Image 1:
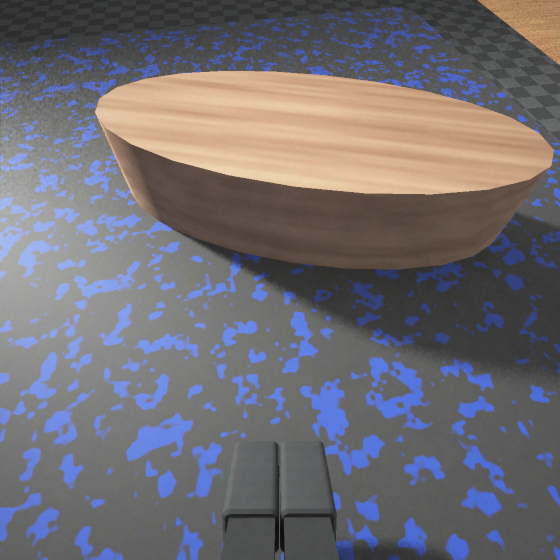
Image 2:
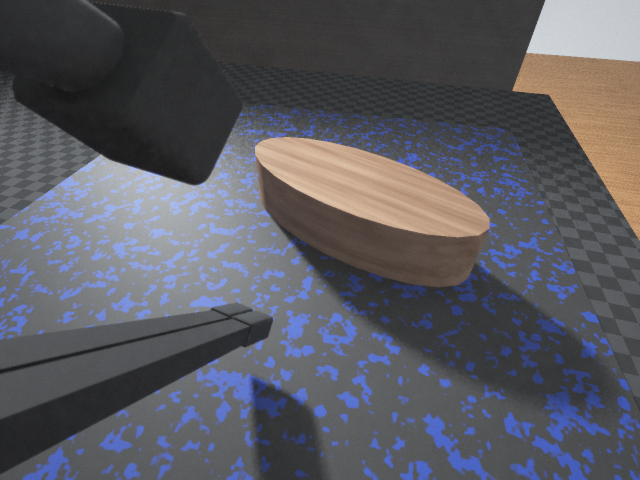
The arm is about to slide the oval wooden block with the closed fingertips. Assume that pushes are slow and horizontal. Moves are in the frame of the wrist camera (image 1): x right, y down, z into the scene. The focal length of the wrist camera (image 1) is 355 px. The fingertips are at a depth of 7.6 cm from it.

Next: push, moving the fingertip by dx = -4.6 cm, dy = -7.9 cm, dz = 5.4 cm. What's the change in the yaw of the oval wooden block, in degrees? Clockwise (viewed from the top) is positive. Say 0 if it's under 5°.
15
